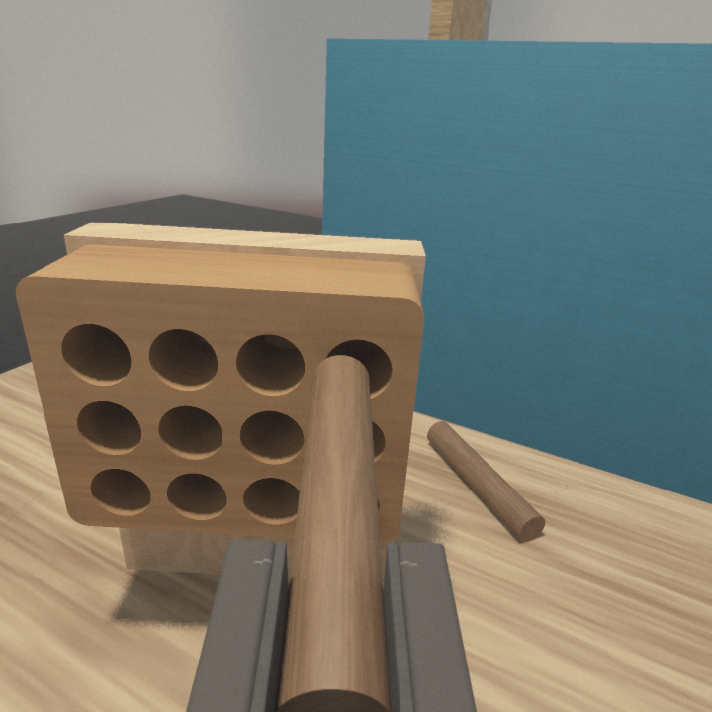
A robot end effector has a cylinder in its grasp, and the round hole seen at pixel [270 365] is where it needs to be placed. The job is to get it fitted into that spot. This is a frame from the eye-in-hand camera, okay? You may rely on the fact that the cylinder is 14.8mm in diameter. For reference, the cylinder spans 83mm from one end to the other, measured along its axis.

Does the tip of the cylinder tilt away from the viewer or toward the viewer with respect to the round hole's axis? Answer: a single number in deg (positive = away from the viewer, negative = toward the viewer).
-2
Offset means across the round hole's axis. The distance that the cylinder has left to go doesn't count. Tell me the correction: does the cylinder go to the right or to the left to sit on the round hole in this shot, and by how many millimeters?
To the left, 19.0 millimeters
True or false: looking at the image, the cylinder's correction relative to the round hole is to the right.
False
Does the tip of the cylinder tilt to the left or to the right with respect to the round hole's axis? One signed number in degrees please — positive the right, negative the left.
-3
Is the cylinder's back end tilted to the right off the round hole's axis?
yes
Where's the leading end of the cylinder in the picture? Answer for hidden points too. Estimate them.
[340, 380]
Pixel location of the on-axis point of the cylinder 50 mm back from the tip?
[337, 524]
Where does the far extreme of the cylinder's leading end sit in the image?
[334, 403]
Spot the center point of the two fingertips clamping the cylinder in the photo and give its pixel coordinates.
[335, 589]
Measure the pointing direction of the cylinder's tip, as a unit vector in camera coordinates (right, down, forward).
[-0.01, -0.48, 0.88]
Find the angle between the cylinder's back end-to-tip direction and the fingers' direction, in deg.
0°
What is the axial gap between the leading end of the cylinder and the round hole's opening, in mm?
6.1 mm
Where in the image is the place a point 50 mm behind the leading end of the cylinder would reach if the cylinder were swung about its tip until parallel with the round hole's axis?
[326, 515]
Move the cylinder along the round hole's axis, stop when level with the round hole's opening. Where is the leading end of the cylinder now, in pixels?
[342, 369]
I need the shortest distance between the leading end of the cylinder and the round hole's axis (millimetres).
19.4 mm
